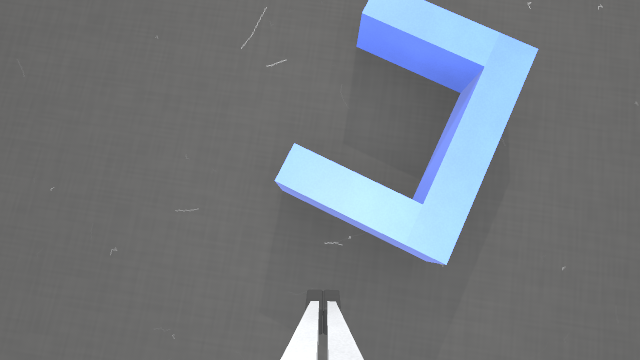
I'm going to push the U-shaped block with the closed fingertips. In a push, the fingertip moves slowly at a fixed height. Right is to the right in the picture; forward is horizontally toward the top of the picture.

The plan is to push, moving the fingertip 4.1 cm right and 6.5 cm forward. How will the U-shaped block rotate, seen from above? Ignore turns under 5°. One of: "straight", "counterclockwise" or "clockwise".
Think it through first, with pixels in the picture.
The push goes from (323, 301) to (407, 162).
In the picture, it goes mostly up.
The center of mass is at (420, 131). Projected to the push's height, it's at (424, 128).
The push's line passes through the center of mass.
Pushing up, through the center of mass, slides it with almost no turn.
Answer: straight
